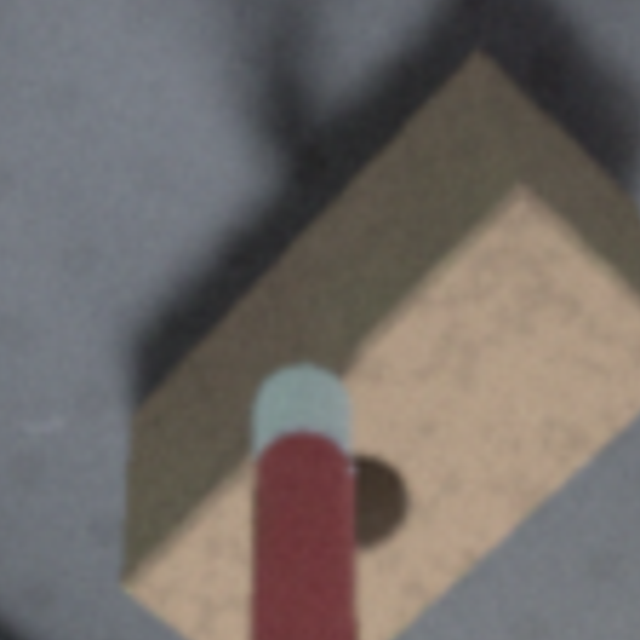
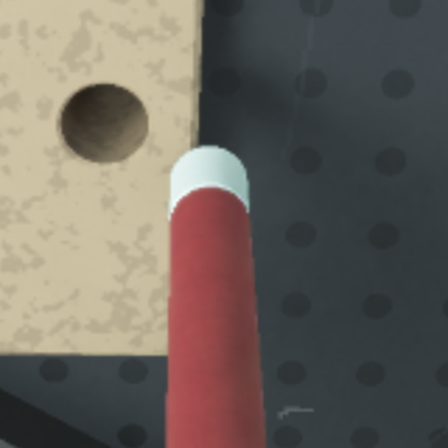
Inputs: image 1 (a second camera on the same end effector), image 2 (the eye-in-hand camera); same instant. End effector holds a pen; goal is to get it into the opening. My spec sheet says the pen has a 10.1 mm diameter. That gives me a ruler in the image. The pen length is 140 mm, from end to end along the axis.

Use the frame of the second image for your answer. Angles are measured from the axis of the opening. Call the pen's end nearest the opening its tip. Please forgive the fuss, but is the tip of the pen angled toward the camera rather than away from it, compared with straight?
No

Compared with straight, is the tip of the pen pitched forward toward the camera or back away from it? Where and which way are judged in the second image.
The tip is pitched back away from the camera.

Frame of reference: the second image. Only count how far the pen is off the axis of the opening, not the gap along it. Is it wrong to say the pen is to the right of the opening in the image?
No

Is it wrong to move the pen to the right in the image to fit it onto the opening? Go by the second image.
Yes

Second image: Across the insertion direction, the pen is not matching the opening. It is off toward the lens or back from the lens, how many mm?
Back from the lens, 6 mm.
